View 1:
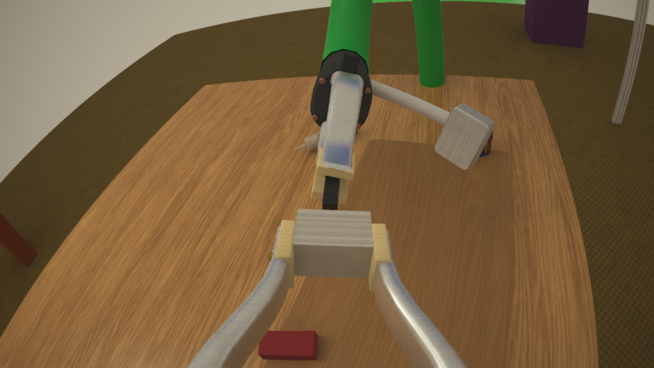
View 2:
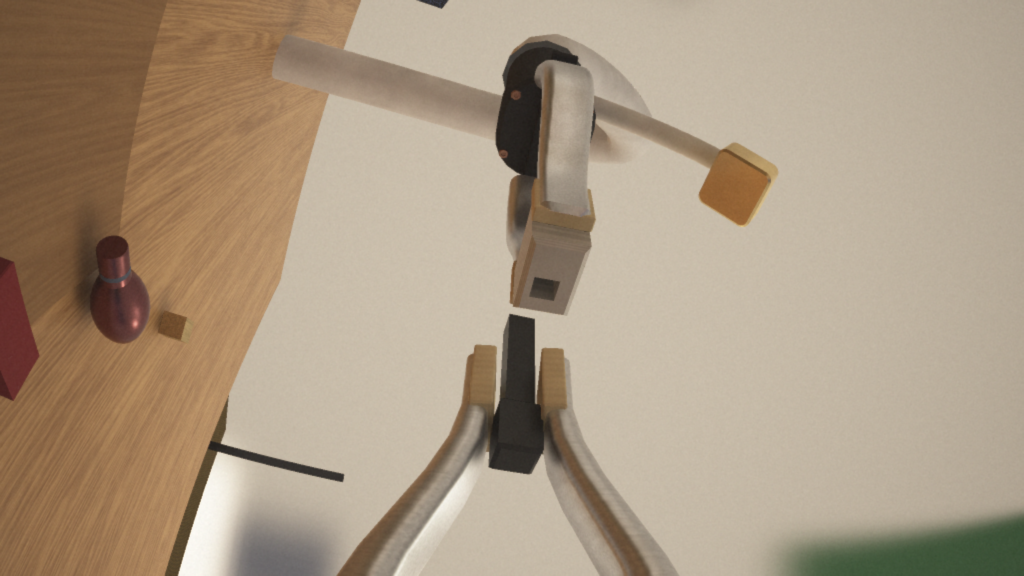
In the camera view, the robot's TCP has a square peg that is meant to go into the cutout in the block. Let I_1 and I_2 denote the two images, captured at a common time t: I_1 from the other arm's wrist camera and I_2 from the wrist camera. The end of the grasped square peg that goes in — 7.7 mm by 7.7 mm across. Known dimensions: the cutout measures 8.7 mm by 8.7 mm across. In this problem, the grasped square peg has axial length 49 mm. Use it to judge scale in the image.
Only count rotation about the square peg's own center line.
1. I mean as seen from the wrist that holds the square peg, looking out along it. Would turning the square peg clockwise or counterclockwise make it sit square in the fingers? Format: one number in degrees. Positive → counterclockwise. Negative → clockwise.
11.6

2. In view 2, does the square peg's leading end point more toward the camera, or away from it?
away

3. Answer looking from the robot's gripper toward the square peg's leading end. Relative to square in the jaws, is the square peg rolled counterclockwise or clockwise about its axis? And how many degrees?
11.6° clockwise
